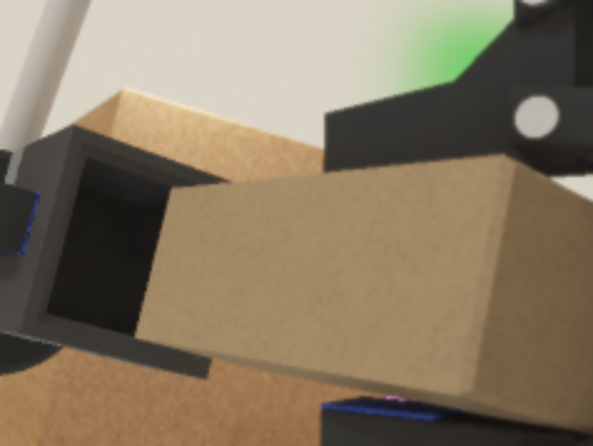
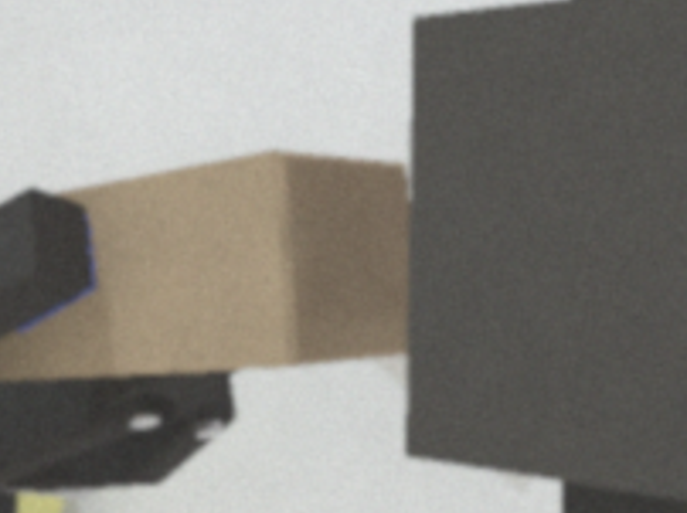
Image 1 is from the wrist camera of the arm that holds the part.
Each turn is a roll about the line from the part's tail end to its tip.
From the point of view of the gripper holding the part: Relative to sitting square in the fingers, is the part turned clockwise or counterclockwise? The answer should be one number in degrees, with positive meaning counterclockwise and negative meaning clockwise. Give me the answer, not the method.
-13
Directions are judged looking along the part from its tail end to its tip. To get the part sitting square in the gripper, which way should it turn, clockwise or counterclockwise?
counterclockwise
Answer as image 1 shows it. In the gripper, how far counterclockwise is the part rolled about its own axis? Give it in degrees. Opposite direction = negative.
-13
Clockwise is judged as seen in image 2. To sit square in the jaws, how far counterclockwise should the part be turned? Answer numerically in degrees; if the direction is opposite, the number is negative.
-13
